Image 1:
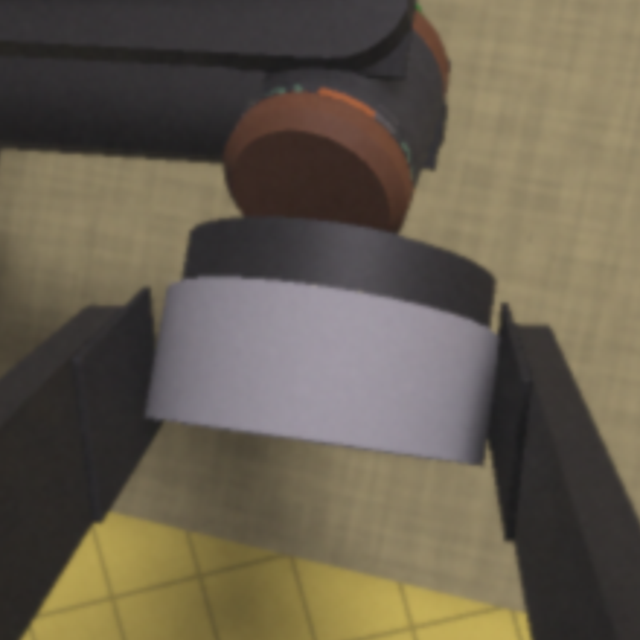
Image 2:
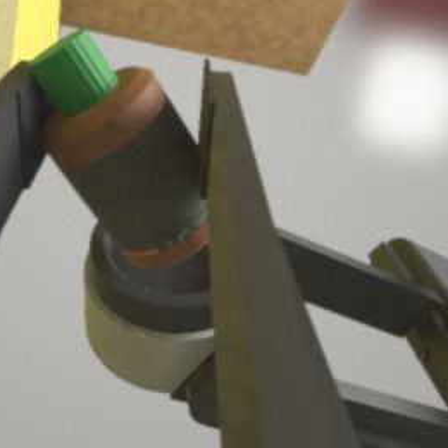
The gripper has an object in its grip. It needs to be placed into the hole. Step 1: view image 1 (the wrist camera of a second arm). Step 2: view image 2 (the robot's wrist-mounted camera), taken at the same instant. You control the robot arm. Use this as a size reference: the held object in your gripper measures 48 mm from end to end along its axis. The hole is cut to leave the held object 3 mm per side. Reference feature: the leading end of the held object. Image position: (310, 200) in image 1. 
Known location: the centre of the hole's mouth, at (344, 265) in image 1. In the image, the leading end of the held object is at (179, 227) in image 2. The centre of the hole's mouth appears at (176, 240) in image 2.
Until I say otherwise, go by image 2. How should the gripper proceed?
Tilt the object's tail end 33° right, pivoting on its leading end. Shift the object 6.0 mm to the far side. Then slide it straight in.
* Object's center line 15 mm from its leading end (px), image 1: (339, 135)
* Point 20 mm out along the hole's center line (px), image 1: (366, 123)
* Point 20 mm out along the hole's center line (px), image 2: (181, 168)
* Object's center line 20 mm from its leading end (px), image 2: (132, 158)
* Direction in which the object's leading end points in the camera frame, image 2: [0.50, 0.80, 0.33]
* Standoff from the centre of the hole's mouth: 8.4 mm
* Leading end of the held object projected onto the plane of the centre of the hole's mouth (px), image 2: (177, 257)
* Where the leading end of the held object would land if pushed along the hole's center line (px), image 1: (300, 260)
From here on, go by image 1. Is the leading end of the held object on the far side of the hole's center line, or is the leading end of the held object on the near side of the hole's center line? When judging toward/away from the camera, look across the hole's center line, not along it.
Far side
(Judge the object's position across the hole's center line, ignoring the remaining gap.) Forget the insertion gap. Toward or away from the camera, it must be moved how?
Toward the camera
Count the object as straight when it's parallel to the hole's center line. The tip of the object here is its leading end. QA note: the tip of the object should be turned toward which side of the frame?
Right
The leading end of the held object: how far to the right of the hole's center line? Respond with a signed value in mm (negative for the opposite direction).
-5.9
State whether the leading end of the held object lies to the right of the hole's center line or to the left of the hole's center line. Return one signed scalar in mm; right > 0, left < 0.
-5.9
